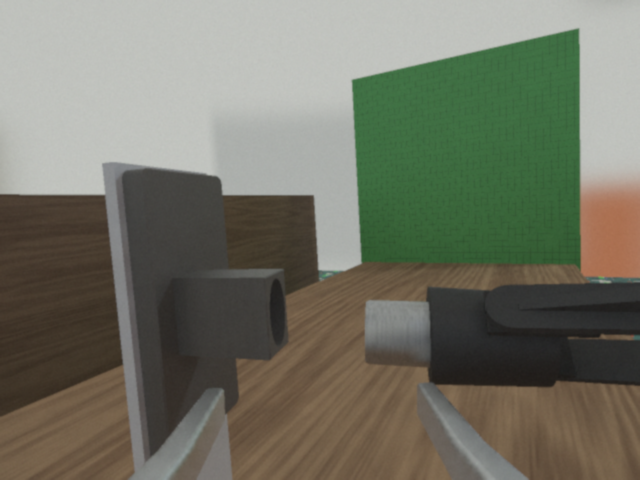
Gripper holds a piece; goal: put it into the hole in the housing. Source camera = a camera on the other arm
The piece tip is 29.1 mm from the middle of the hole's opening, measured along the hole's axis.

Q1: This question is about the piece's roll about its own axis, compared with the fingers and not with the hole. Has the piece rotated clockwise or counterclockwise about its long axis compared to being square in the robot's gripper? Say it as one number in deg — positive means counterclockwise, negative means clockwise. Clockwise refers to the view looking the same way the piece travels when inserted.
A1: 26

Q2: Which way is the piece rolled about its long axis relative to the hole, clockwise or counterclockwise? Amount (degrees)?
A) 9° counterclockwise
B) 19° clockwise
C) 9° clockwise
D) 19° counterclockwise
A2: B

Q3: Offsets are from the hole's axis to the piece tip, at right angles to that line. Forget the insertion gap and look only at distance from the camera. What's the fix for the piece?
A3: Move it toward the camera.

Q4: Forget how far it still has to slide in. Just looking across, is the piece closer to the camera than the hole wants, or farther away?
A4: farther away

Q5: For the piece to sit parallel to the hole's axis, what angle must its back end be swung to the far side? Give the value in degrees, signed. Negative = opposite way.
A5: -6

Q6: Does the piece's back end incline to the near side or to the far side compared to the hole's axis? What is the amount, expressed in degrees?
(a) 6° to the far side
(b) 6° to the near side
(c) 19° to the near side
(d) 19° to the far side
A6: a

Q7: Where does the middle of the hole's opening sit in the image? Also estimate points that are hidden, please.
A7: (277, 312)

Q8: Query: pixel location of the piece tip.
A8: (366, 331)

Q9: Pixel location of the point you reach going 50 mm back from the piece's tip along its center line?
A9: (532, 338)

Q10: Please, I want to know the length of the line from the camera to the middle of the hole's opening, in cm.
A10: 13.3 cm

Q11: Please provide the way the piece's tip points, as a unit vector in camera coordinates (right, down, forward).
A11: [-0.98, 0.00, 0.19]

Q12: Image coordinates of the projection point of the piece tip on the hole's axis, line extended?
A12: (362, 314)

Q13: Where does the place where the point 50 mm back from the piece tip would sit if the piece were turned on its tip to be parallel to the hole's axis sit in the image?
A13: (537, 337)
